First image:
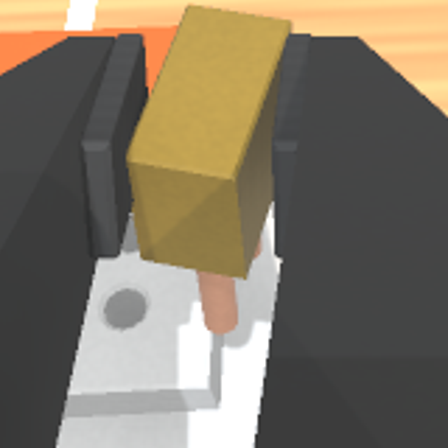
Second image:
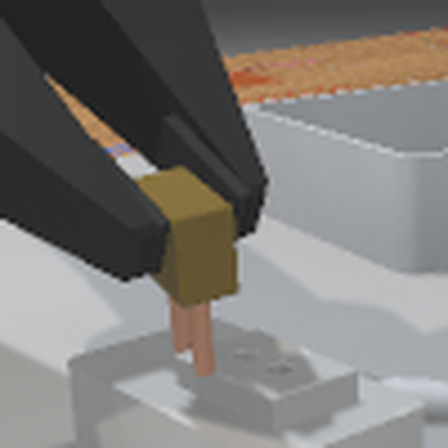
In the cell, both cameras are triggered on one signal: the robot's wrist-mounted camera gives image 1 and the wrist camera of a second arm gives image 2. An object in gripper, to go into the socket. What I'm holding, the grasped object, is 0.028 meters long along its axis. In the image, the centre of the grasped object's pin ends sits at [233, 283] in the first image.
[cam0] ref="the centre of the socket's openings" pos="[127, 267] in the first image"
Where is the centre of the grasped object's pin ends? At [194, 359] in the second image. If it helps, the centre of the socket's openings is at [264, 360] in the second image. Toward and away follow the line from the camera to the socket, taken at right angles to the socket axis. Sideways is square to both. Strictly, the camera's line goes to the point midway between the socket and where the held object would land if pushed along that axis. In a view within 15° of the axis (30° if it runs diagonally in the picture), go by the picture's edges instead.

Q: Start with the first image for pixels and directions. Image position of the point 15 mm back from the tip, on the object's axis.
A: [221, 182]
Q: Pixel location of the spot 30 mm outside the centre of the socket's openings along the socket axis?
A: [36, 92]
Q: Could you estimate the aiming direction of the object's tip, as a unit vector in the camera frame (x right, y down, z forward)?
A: [0.00, 0.67, 0.74]
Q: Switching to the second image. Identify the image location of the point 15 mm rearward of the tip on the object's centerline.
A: [186, 271]
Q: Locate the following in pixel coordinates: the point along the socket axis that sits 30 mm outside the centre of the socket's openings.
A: [256, 171]
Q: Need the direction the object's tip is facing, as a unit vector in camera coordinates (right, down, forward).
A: [0.03, 0.86, 0.52]
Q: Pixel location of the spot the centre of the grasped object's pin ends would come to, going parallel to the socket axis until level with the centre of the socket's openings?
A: [195, 372]
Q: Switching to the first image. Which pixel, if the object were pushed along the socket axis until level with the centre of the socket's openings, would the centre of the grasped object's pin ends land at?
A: [238, 294]
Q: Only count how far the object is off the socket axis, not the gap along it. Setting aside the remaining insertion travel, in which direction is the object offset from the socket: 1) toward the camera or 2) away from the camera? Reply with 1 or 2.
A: 1
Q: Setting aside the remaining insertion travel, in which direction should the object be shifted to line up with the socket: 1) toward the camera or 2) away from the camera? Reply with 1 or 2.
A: 2
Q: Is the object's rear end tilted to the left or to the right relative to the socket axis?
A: Right
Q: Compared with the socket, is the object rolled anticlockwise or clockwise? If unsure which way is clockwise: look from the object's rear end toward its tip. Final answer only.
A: Clockwise
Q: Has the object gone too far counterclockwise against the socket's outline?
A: No
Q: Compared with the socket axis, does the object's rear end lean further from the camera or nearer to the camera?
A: Further
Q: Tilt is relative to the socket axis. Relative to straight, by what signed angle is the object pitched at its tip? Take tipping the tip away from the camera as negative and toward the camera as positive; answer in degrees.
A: +4°
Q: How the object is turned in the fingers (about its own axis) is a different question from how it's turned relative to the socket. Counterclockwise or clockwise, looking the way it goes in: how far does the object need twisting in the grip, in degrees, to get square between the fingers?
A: counterclockwise, 13 degrees
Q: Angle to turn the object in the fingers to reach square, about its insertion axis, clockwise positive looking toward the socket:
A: -13°
